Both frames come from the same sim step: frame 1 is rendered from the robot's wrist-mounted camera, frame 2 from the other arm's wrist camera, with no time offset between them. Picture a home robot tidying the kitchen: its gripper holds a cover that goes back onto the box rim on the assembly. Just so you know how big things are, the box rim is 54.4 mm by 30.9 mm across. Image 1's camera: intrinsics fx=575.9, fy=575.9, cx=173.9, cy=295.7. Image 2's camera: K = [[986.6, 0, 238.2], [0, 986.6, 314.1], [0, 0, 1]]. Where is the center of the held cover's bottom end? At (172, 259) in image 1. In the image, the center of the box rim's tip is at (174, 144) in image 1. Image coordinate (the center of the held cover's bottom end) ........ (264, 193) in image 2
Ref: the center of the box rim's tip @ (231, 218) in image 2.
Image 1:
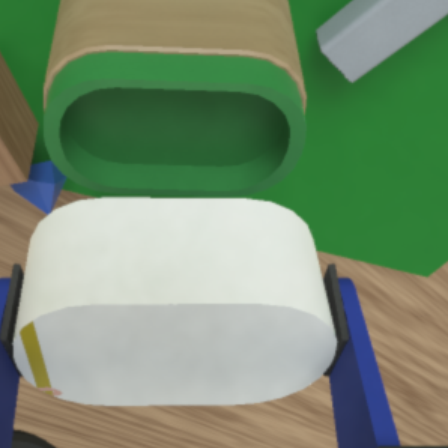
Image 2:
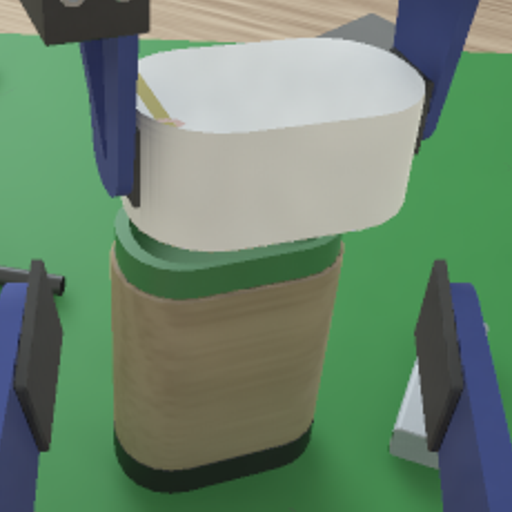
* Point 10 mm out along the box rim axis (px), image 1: (174, 178)
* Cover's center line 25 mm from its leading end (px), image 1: (175, 359)
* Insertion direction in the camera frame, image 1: [0.00, -0.84, 0.54]
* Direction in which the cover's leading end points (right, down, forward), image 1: [-0.03, -0.80, 0.60]
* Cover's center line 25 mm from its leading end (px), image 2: (275, 82)
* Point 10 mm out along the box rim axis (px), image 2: (234, 182)
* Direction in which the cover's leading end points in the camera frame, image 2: [-0.07, 0.79, 0.61]
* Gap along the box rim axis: 18.2 mm
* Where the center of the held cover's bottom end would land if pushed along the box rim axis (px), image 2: (257, 260)
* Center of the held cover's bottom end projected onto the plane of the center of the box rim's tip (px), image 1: (172, 197)

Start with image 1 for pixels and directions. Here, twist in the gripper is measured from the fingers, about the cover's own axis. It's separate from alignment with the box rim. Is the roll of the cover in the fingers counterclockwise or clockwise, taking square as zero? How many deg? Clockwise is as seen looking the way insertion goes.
Clockwise, 2°

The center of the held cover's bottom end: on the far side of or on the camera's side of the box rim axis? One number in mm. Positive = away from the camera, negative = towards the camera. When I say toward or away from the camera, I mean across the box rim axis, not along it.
+16.1

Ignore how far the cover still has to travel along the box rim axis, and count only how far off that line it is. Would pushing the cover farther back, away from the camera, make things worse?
Yes

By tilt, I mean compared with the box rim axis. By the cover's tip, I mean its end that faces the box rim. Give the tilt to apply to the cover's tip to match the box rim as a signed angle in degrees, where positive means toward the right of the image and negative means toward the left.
+2°

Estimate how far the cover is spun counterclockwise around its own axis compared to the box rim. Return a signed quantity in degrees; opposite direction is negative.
0

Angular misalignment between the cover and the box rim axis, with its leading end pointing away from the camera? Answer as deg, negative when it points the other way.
+4

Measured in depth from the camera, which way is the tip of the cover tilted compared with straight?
Away from the camera
